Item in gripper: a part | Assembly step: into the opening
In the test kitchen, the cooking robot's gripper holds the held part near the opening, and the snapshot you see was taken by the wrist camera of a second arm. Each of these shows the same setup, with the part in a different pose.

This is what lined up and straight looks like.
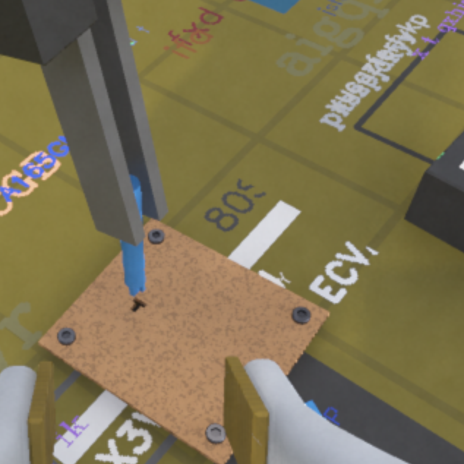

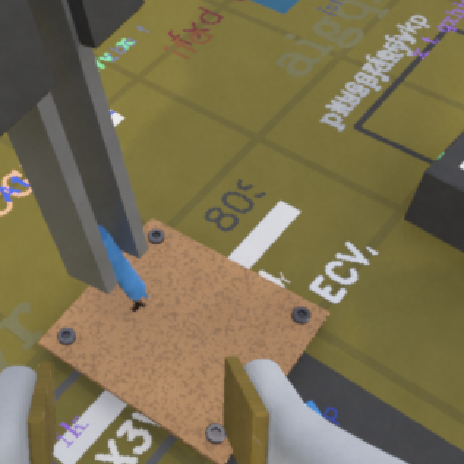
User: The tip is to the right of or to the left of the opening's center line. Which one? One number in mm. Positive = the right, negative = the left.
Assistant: 1

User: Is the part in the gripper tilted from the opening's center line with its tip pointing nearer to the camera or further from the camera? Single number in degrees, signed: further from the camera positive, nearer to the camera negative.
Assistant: 15

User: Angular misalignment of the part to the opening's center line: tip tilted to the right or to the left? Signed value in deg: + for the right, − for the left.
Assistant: 12
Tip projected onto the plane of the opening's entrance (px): (140, 307)
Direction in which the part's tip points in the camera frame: [0.27, 0.29, 0.92]

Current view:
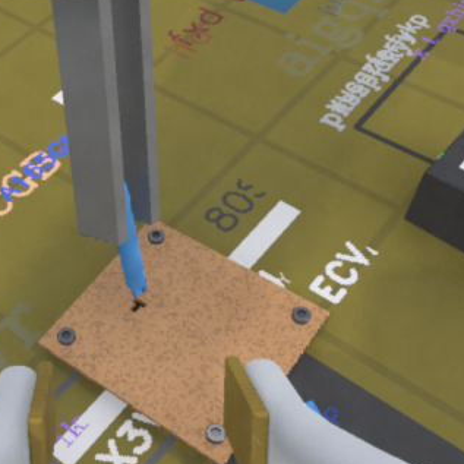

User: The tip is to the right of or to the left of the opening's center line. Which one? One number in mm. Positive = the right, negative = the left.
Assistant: 1

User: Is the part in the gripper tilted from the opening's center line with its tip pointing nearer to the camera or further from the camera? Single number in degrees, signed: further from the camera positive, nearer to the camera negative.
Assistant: -1

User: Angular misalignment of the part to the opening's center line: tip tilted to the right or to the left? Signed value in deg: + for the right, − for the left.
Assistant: 5
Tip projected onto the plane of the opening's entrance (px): (139, 302)
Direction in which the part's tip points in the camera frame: [0.16, 0.54, 0.83]

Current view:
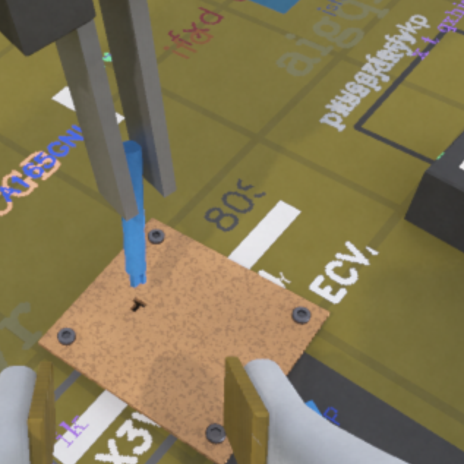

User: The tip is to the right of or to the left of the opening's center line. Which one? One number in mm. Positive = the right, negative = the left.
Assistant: 0

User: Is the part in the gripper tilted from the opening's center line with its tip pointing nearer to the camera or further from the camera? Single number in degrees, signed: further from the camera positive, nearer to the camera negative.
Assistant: -12

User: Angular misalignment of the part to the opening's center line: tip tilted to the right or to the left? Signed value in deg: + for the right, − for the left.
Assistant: -1
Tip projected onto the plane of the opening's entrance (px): (137, 302)
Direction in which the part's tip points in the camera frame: [0.07, 0.71, 0.71]
